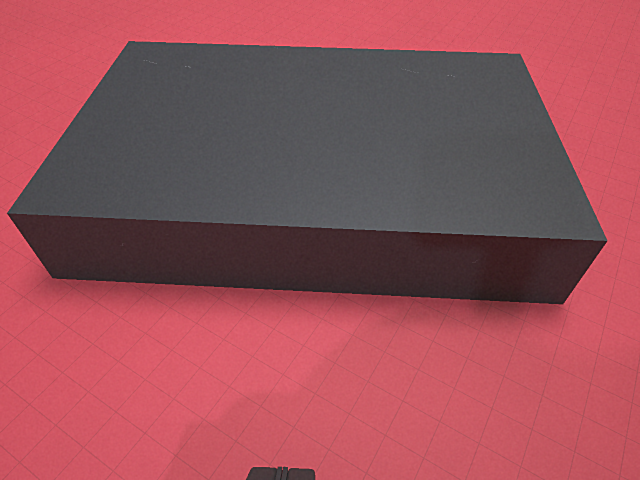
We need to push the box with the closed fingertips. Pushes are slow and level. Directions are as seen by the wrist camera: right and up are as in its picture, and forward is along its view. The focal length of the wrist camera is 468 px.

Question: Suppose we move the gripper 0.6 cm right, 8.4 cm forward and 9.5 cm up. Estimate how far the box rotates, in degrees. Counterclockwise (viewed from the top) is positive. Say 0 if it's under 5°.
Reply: 0

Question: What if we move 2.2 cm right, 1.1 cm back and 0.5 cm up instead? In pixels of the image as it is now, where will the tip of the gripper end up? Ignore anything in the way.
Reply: (373, 478)
